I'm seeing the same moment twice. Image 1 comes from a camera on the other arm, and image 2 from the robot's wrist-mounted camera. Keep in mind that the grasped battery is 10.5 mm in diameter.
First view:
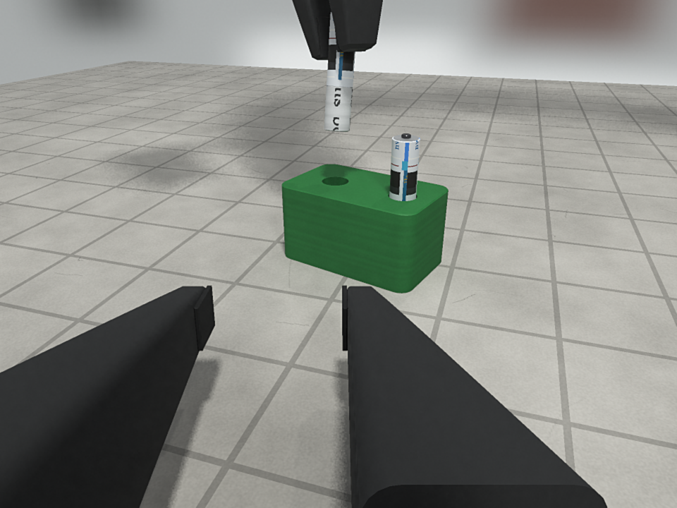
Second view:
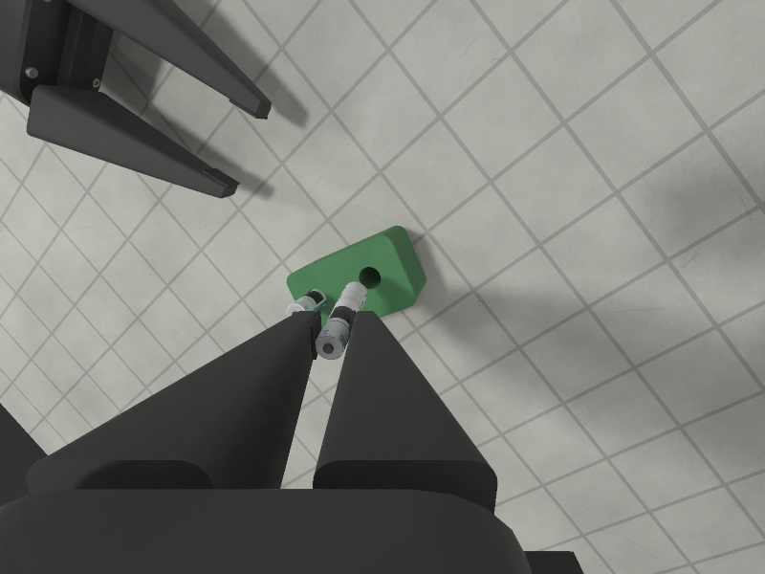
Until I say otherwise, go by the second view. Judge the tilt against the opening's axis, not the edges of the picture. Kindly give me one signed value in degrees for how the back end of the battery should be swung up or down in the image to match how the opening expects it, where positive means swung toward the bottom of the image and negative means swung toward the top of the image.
-8°

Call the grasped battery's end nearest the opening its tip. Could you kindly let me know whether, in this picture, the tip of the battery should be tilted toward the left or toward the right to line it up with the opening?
The tip should be tilted toward the right.
